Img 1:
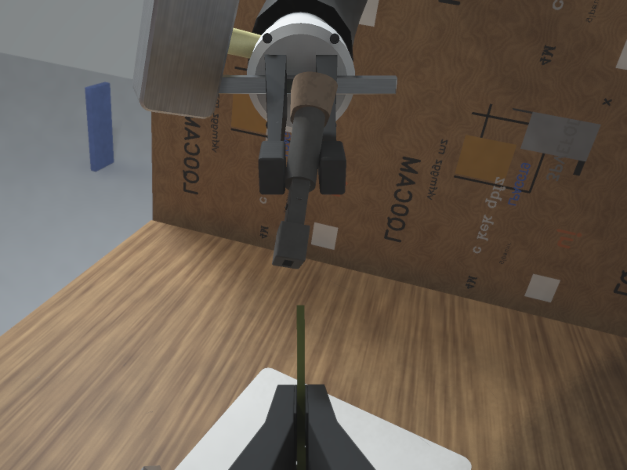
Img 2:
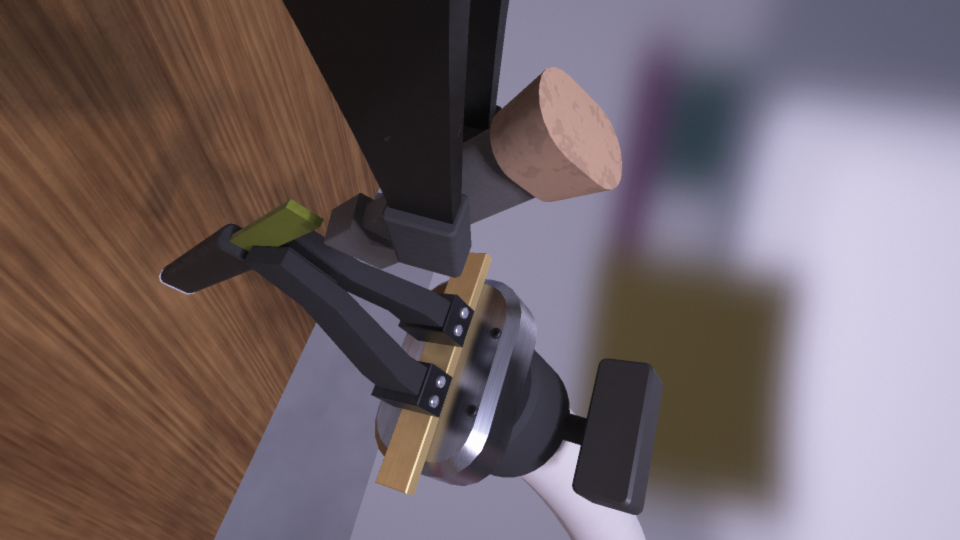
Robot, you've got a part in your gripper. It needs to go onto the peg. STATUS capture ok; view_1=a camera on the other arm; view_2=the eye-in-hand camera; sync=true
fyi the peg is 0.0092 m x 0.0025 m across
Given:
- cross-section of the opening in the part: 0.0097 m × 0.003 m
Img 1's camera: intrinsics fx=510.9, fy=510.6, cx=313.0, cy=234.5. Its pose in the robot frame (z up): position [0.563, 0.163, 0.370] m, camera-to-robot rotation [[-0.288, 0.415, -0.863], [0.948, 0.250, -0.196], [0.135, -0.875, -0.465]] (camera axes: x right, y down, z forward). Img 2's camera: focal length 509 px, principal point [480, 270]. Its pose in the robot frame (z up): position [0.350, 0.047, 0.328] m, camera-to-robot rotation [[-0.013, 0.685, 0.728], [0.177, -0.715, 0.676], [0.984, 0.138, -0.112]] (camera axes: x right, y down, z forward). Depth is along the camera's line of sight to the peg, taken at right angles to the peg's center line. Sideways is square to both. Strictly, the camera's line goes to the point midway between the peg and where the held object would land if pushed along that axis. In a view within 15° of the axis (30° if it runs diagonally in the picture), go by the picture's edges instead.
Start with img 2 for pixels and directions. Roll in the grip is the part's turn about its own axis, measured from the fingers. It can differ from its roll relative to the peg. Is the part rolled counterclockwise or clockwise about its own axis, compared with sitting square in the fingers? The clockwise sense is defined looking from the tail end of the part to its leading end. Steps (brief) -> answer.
Across its leading end, its midline runs from [327, 225] to [385, 253]
Square in the fingers, that would run from [328, 221] to [384, 257]
So it's rolled about 8° counterclockwise
=> Counterclockwise
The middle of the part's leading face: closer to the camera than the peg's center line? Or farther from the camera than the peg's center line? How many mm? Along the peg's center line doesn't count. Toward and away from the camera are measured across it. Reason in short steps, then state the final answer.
Img 2: leading end at [357, 240], peg at [305, 213]
Img 1: leading end at [287, 263], peg at [300, 307]
Let g be the gap along the axis, d the offset away from img 2's camera, and s the offset downward in img 2
s ≈ 10.4 mm
In img 2 it looks 6.9 mm out along the axis: 0.43 g + 0.9 d - 0.08 s = 6.9
In img 1 it looks 13.7 mm out along the axis: 0.99 g + 0.09 d + 0.12 s = 13.7
Solving: g = 12.3 mm, d = 2.7 mm
=> Farther, 2.7 mm
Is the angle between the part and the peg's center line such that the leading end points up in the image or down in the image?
Down
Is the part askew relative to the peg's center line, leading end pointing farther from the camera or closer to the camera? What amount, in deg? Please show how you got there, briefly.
If it were straight, the part would be seen about 29° from end-on
It's seen about 37° from end-on
Its tail end leans 37 - 29 = 8° farther from the camera, so its leading end points closer to the camera
=> Closer, 8°
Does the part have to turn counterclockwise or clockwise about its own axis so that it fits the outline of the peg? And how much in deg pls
Clockwise, 8°
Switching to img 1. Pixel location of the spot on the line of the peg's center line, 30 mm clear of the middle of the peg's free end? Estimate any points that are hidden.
[300, 219]
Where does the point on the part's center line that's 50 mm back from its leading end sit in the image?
[309, 119]
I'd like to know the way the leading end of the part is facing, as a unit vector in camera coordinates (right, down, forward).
[-0.13, 0.96, -0.25]
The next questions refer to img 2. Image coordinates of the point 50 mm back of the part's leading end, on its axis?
[525, 158]
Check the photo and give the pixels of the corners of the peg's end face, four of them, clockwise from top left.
[290, 198], [324, 219], [319, 227], [285, 207]
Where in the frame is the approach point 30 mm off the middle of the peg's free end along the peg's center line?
[365, 182]
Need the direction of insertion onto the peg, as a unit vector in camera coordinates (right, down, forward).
[-0.65, 0.12, 0.75]
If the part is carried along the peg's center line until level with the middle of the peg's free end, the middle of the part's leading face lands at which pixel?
[334, 248]
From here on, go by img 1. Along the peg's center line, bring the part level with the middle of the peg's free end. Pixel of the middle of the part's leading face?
[287, 302]
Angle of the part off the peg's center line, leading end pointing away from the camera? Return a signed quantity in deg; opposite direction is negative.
+2
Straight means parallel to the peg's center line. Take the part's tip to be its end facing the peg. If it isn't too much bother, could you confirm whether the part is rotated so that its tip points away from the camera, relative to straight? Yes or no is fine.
Yes
